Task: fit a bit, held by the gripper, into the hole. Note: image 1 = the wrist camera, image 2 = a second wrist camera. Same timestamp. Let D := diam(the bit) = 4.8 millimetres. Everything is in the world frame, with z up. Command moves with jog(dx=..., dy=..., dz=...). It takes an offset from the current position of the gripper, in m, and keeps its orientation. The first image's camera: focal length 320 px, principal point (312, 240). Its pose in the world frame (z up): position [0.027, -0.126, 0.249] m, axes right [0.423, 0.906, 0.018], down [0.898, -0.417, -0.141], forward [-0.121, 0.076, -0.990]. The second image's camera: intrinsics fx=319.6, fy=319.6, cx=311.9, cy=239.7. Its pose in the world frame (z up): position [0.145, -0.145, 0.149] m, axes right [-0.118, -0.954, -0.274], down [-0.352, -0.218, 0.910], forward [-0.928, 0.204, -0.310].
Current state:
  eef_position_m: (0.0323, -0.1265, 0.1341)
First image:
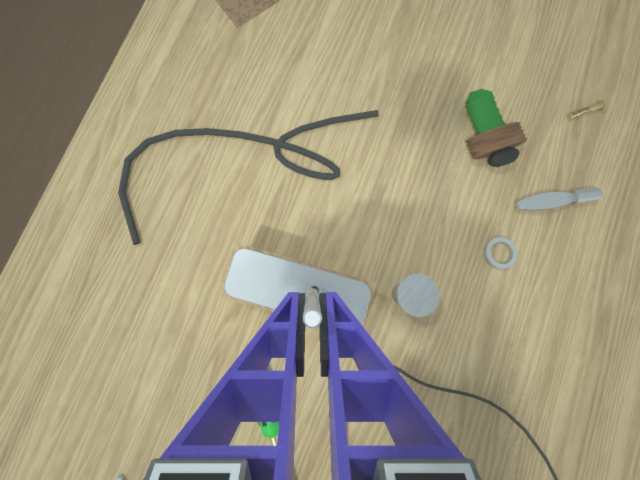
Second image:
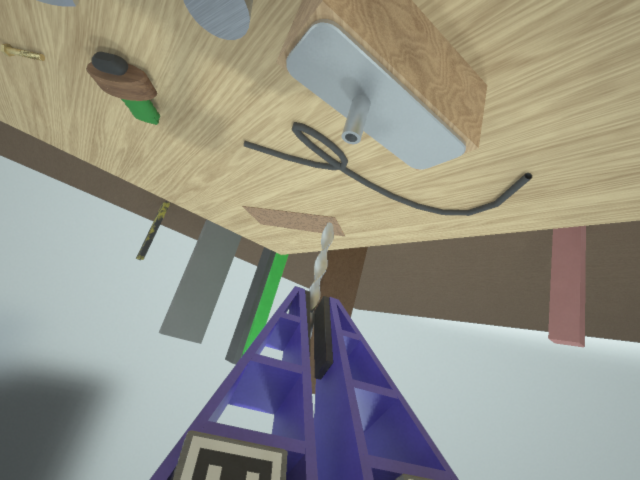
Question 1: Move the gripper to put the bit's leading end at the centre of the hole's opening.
jog(dx=0.0008, dy=0.0017, dz=-0.0412)
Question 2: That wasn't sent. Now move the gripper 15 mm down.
jog(dx=0.0000, dy=0.0000, dz=-0.0150)
